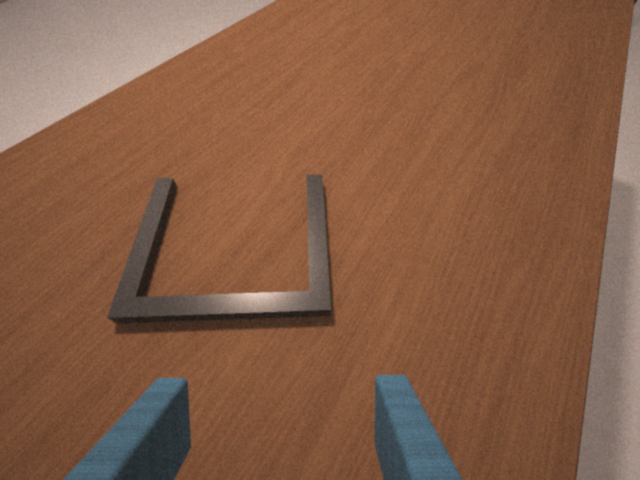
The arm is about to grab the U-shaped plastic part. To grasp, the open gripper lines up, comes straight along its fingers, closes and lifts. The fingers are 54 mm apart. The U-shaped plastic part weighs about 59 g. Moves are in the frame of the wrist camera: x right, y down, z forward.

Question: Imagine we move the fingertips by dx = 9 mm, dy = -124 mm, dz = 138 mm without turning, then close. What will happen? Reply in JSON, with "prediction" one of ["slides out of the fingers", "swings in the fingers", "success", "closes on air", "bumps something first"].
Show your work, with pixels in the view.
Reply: Open fingertips: (280, 140) and (354, 140)
Their height above the table: 68 mm
Way in: clear.
Between the pads: nothing. They close 78 mm to the side of it.
Answer: {"prediction": "closes on air"}

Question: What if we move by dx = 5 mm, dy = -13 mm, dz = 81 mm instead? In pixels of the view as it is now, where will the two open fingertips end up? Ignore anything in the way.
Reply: (259, 308) and (357, 307)

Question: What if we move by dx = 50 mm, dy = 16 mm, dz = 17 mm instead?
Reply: (353, 432) and (507, 429)

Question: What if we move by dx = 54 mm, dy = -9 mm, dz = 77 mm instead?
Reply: (350, 317) and (449, 316)

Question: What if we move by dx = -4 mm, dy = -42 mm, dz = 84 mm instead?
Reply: (246, 255) and (342, 254)

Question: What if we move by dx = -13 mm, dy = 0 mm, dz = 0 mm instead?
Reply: (146, 413) and (331, 410)

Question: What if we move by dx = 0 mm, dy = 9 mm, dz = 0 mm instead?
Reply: (190, 443) and (374, 440)

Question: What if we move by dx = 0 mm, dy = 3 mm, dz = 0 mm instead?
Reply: (190, 423) and (374, 420)
